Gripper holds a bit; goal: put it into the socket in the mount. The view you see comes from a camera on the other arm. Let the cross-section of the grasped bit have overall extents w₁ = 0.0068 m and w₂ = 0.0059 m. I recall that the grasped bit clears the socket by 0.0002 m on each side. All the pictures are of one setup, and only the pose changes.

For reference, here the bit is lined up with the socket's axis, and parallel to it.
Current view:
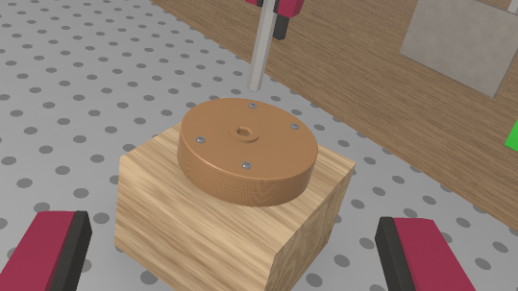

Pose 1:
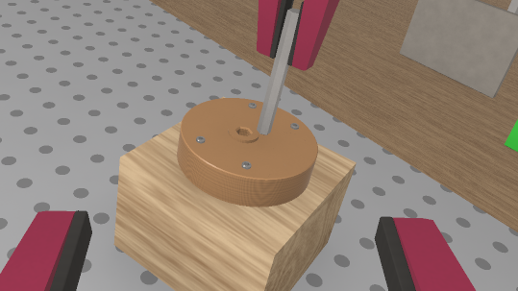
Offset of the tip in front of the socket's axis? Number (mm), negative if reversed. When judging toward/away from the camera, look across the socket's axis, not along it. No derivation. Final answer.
0

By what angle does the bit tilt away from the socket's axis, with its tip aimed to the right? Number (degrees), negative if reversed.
-1

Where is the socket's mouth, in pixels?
(243, 131)

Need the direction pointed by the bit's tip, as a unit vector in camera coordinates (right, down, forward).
[-0.16, 0.84, 0.53]

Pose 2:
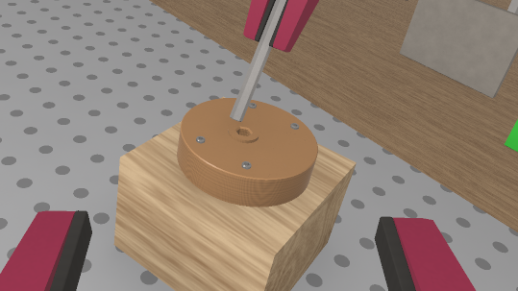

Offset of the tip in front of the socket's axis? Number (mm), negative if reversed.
-6

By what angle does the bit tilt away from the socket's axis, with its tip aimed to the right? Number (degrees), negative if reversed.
-10

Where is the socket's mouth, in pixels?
(243, 131)

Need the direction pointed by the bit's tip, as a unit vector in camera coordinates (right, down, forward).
[-0.36, 0.93, 0.10]

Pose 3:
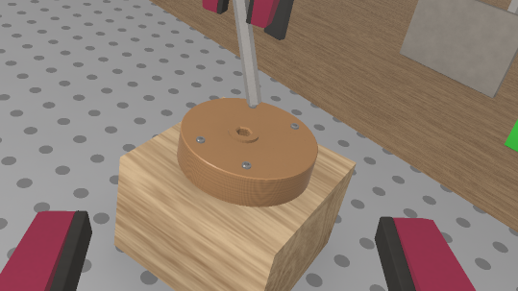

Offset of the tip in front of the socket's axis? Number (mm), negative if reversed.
7

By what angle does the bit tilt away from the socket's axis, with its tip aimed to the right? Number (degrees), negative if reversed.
18

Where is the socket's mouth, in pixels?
(243, 131)

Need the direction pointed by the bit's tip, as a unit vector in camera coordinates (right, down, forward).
[0.16, 0.90, 0.41]

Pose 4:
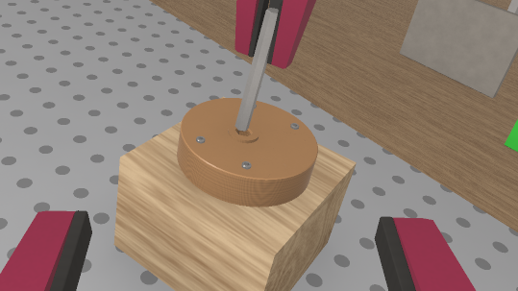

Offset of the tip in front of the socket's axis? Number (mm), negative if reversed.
-2

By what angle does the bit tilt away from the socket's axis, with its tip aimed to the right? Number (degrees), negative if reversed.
-3

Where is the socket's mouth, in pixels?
(243, 131)

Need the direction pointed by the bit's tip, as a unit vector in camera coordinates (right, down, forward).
[-0.18, 0.82, 0.54]

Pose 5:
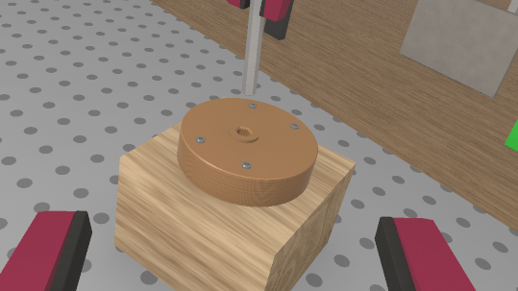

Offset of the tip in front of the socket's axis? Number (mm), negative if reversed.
-2

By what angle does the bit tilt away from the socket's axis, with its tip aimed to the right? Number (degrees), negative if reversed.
5

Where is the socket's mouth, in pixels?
(243, 131)

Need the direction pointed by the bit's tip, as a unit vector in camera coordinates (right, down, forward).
[-0.06, 0.89, 0.45]

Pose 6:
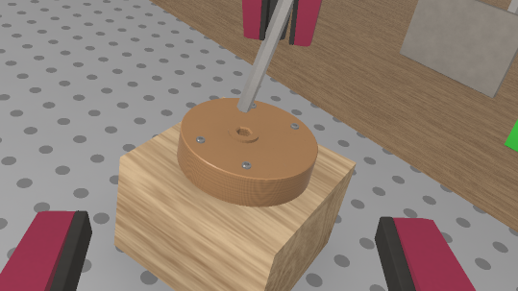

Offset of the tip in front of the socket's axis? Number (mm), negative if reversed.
-2

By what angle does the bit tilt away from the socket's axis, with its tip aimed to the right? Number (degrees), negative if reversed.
-8

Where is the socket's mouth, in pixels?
(243, 131)

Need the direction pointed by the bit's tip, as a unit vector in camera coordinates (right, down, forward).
[-0.27, 0.78, 0.57]

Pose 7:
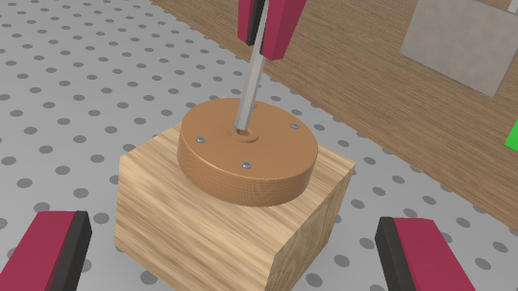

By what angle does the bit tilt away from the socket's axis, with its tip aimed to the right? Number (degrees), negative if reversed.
-2

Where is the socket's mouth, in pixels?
(243, 131)

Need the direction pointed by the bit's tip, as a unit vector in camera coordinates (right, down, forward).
[-0.21, 0.92, 0.34]
